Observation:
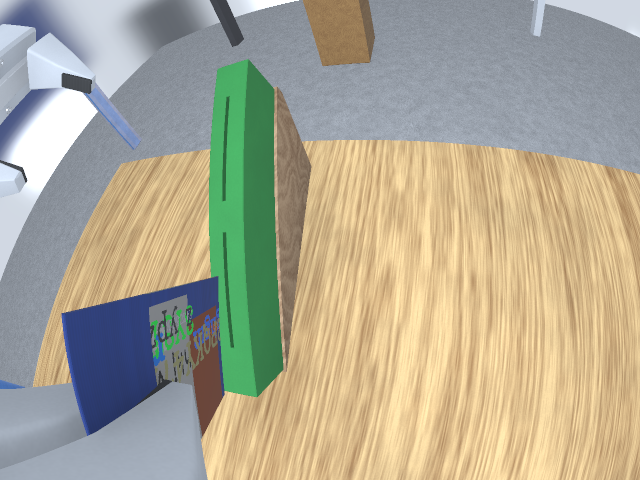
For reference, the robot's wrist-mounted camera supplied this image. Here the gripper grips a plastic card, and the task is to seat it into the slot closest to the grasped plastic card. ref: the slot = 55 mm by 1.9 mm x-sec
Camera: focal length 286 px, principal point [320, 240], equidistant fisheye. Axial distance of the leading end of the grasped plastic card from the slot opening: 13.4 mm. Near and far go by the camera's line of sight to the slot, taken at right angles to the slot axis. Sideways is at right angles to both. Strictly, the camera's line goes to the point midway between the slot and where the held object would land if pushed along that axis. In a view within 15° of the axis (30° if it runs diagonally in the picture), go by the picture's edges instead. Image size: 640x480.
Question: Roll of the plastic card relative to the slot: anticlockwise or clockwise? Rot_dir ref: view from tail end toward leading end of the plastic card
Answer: clockwise
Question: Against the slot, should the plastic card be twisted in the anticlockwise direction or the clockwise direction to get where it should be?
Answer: anticlockwise
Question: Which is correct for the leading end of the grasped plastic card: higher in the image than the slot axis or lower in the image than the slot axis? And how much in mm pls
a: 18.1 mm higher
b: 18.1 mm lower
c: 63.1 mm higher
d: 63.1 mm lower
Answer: b
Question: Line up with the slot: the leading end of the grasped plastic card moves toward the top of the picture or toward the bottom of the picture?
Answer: up
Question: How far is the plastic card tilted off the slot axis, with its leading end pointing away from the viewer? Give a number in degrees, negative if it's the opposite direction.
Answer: 18
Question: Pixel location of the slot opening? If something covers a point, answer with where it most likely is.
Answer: [227, 291]
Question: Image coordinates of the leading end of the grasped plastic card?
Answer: [219, 338]
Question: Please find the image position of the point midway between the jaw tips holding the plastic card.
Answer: [164, 395]
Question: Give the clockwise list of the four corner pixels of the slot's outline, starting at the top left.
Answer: [222, 233], [225, 233], [233, 346], [230, 346]
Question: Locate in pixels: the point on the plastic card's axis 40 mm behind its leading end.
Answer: [185, 374]
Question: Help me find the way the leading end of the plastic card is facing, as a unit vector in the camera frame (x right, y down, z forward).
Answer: [-0.07, 0.05, 1.00]
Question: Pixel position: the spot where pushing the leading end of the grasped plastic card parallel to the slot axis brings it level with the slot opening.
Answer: [235, 330]
